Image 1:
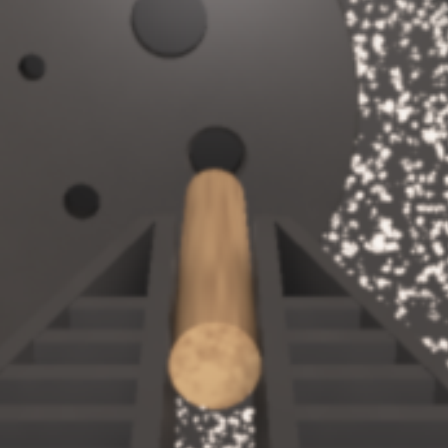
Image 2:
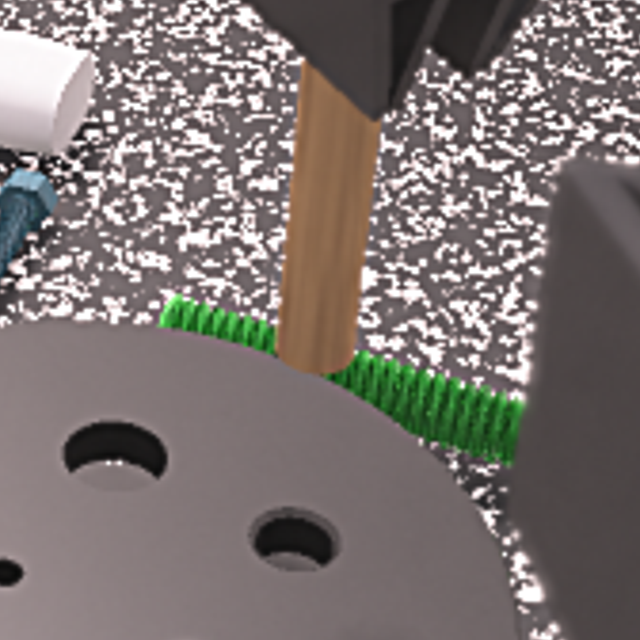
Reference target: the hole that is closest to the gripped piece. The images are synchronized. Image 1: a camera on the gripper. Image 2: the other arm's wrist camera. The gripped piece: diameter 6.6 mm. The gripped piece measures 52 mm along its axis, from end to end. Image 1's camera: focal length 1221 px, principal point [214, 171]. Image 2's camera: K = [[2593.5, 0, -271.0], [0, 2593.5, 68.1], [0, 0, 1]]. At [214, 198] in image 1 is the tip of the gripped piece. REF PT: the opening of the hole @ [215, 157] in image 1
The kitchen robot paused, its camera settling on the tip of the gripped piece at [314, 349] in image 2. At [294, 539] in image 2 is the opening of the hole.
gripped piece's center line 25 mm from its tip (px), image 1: [214, 261]
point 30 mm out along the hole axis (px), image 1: [216, 213]
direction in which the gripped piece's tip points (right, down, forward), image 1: [0.00, -0.21, 0.98]
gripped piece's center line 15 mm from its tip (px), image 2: [329, 209]
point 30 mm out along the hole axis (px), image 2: [322, 280]
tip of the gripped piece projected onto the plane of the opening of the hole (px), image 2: [294, 540]
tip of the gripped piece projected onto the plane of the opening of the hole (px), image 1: [214, 157]
